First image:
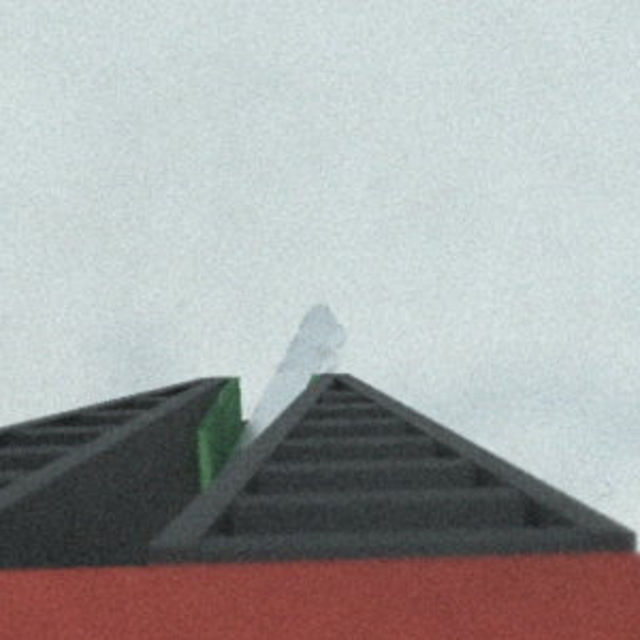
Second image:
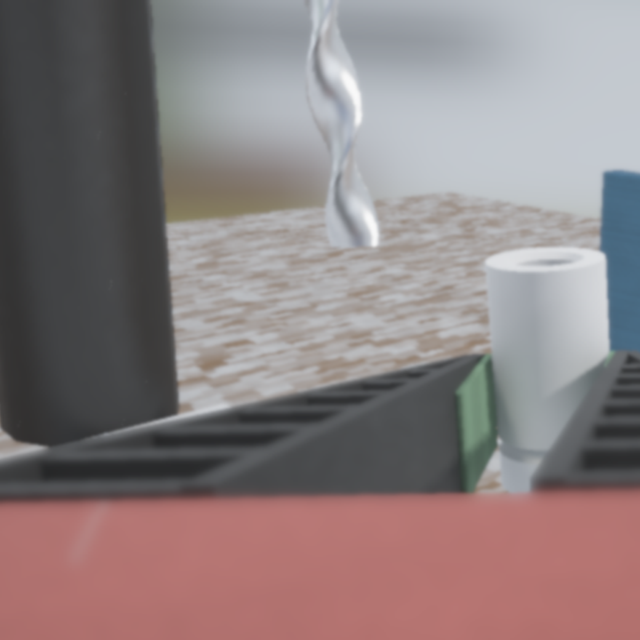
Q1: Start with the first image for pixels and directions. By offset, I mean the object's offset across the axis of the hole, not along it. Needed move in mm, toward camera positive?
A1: -28.4 mm
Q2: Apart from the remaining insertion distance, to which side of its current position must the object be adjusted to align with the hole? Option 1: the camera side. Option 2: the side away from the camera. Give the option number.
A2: 2
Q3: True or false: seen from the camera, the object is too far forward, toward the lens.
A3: True
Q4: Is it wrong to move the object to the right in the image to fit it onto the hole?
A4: No
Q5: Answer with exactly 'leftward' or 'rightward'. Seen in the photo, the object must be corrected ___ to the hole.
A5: rightward
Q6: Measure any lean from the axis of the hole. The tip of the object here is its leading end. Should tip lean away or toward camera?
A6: toward
